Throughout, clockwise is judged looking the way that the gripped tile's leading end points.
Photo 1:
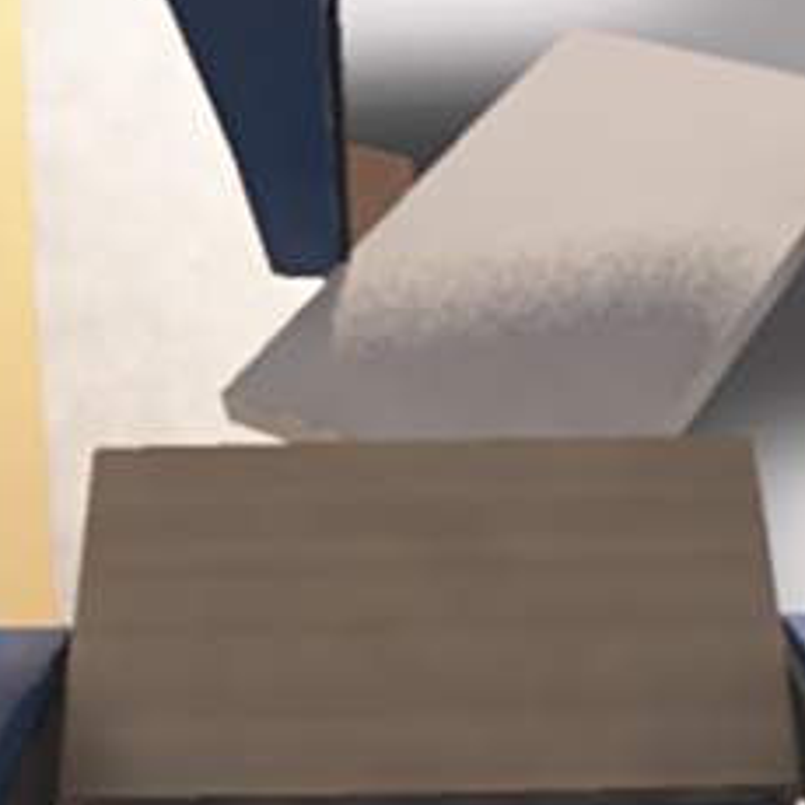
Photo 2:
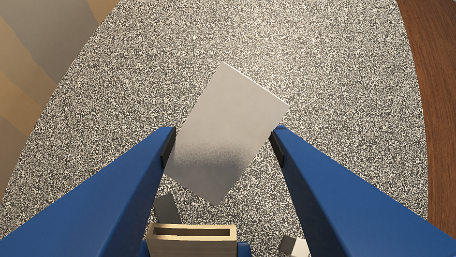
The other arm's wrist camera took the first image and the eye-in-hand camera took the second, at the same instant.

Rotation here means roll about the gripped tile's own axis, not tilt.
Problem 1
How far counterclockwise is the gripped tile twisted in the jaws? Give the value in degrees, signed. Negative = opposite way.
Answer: -9
